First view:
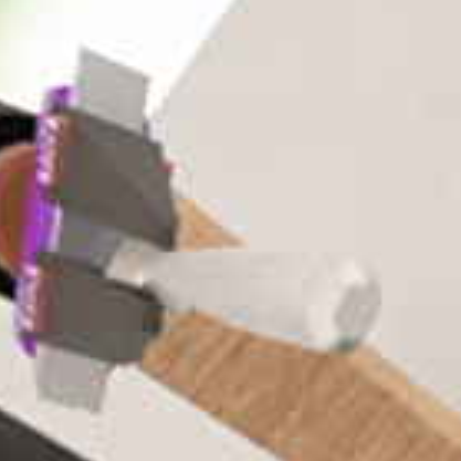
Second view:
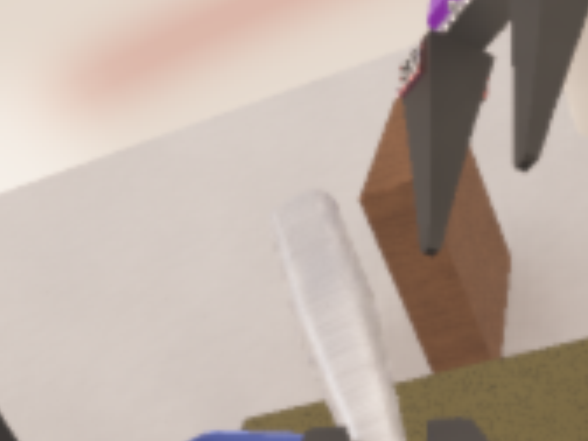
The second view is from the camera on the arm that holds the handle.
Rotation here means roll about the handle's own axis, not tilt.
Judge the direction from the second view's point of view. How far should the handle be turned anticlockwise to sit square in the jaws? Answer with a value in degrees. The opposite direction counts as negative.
-20
